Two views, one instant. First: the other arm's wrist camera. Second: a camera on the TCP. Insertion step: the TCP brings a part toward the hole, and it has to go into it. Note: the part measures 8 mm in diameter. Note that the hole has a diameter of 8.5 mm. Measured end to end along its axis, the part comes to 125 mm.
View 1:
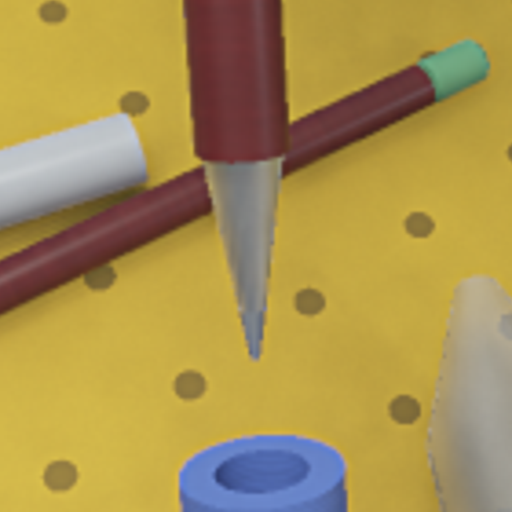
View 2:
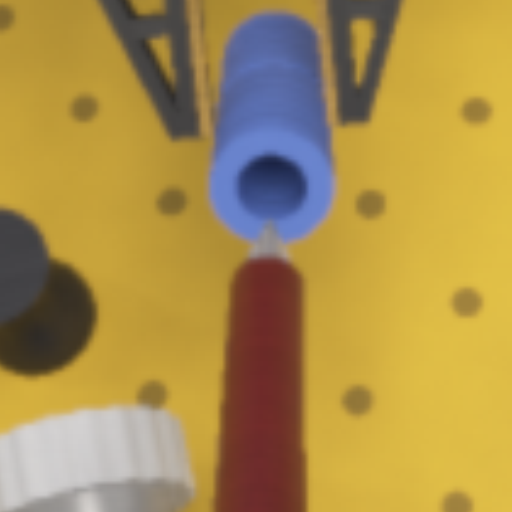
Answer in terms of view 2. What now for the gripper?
It's lined up and straight, so push it straight in.
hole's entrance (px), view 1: [262, 470]
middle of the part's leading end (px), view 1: [255, 358]
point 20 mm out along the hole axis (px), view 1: [248, 257]
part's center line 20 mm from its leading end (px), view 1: [241, 135]
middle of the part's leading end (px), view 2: [270, 222]
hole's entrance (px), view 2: [271, 187]
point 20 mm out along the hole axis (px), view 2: [269, 254]
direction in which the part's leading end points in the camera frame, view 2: [-0.08, -0.39, 0.92]
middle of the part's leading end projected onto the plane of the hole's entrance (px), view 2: [271, 187]
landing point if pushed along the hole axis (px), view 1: [262, 470]
